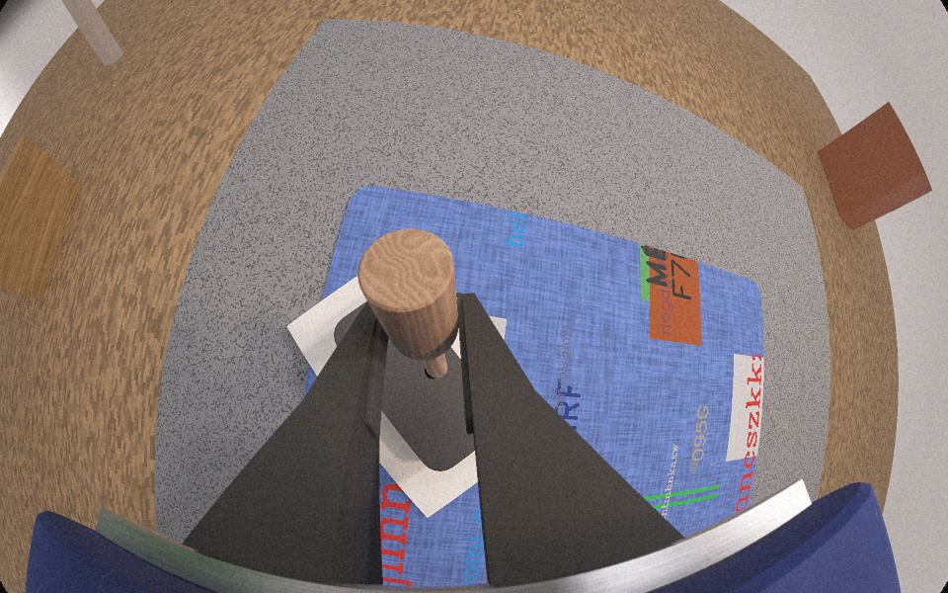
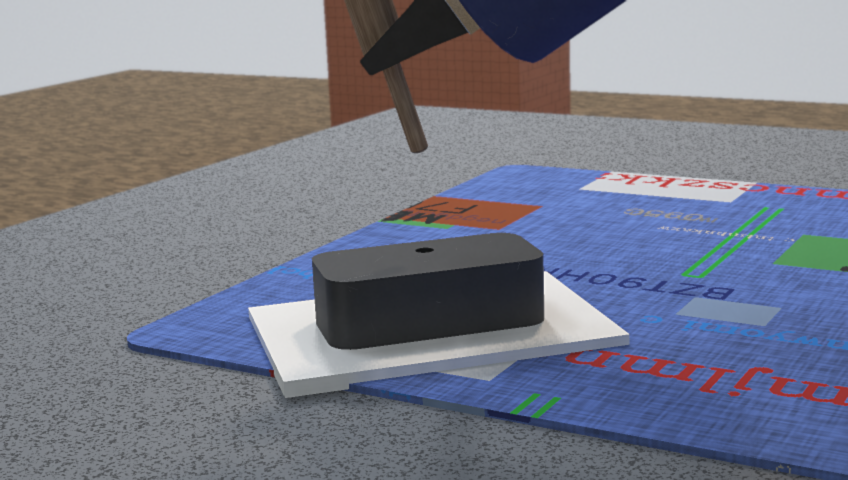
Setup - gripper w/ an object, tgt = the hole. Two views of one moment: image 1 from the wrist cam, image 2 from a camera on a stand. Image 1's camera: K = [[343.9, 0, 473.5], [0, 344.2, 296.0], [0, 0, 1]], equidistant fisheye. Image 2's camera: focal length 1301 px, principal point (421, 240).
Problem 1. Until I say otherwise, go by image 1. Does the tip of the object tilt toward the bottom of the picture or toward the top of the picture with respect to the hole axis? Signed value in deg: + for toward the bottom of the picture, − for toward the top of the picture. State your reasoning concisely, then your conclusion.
Tip at (437, 368)
50 mm back along its center line: (414, 297)
If it were straight, that would be at (452, 360)
The difference has a component of 64.0 px toward the top of the picture
At about 5.35 px/mm, that's 64.0 / 5.35 = 12.0 mm
Its rear end leans asin(12.0 / 50) = 14° that way, so its tip points toward the bottom of the picture
Answer: 14
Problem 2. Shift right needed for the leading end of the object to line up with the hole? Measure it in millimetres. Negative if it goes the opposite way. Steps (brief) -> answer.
Tip at (437, 368), hole at (432, 370)
Gap along the axis ≈ 37.7 mm
Pushed straight in, it lands at (432, 370)
Its miss has a component of 0.0 px left
Scale that way ≈ 2.31 px/mm
Offset = 0.0 / 2.31 = 0.0 mm
Answer: 0.0
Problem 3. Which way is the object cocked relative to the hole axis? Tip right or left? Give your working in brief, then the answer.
Tip at (437, 368)
50 mm back along its center line: (414, 297)
If it were straight, that would be at (452, 360)
The difference has a component of 39.1 px left
At about 5.4 px/mm, that's 39.1 / 5.4 = 7.2 mm
Its rear end leans asin(7.2 / 50) = 8° that way, so its tip points right
Answer: Right
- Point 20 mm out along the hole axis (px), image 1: (434, 369)
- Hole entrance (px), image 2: (424, 250)
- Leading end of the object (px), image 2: (420, 151)
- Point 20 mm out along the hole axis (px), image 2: (422, 198)
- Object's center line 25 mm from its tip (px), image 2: (398, 86)
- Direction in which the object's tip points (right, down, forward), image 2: [0.32, 0.90, 0.29]
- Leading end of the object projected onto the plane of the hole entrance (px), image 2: (424, 250)
